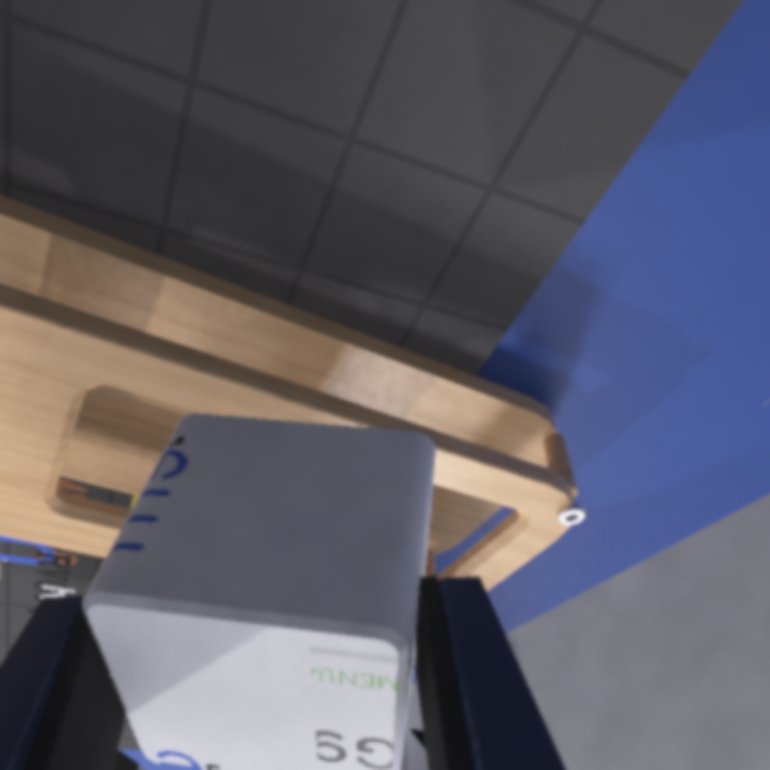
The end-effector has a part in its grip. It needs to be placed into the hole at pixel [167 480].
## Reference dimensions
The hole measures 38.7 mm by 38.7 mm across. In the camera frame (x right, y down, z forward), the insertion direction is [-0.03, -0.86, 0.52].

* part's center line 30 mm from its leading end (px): (263, 675)
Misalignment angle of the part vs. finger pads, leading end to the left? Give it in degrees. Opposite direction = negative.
-11
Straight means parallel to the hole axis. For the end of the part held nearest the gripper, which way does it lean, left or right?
left
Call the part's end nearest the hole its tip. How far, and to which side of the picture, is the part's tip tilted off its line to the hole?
14° to the right
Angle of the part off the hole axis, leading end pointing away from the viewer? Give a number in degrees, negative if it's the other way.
11
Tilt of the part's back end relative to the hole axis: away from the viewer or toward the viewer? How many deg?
toward, 11 degrees
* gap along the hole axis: 27.3 mm
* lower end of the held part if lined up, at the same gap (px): (154, 600)
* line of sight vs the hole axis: 53 degrees
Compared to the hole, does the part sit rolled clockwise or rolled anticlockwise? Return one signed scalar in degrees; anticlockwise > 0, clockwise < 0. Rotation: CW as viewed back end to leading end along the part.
29
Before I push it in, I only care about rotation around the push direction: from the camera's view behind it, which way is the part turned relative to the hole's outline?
Counterclockwise
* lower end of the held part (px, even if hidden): (310, 516)
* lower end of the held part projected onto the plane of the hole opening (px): (308, 386)
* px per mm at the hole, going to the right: 5.1
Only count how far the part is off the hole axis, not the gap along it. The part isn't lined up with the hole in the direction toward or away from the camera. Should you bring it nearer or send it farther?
Farther
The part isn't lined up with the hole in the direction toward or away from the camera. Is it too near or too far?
Too near
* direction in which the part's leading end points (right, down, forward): [0.18, -0.71, 0.68]
